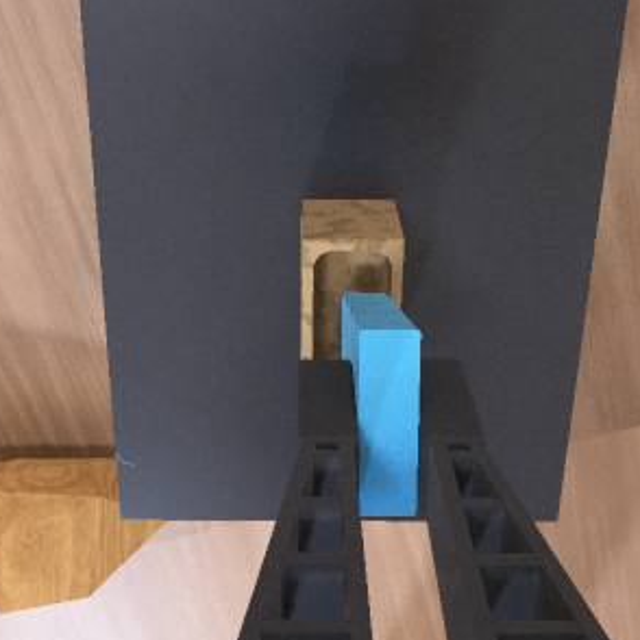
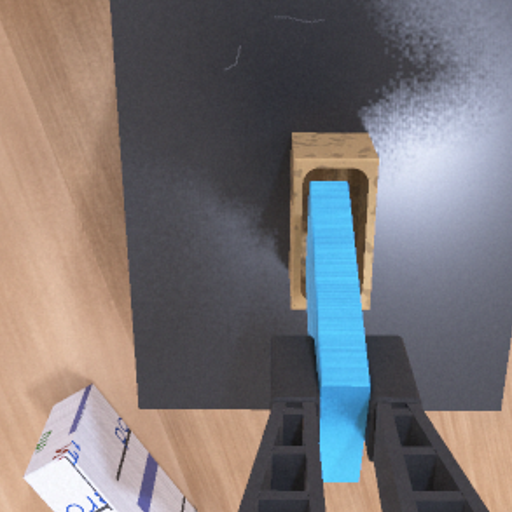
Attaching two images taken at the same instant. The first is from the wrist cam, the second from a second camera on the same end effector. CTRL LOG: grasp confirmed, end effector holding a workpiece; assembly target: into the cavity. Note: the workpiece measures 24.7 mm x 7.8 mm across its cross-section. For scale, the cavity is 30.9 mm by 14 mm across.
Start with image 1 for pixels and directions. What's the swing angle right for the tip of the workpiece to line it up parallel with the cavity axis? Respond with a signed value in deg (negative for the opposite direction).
2
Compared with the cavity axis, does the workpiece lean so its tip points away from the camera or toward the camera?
Away
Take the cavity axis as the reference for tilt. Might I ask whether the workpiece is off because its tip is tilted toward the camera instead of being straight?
No
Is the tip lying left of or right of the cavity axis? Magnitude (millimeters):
Right, 1.6 mm
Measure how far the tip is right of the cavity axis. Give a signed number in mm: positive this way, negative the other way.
1.6
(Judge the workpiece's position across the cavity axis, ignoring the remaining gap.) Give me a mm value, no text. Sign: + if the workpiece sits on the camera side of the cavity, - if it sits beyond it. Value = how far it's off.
-3.7
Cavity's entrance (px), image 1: (350, 330)
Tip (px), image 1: (363, 360)
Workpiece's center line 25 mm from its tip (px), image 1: (372, 383)
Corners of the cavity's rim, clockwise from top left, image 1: (313, 250), (393, 251), (385, 405), (311, 405)
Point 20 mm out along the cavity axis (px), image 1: (355, 380)
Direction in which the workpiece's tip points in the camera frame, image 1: [0.00, -0.17, 0.98]
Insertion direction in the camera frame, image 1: [0.00, -0.46, 0.89]
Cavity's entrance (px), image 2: (333, 237)
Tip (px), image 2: (325, 230)
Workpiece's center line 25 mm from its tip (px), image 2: (331, 309)
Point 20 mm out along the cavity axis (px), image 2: (339, 271)
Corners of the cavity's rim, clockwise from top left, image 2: (302, 167), (369, 168), (361, 302), (299, 302)
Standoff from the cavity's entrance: 5.5 mm
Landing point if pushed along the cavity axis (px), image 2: (324, 222)
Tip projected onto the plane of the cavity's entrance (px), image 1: (361, 348)
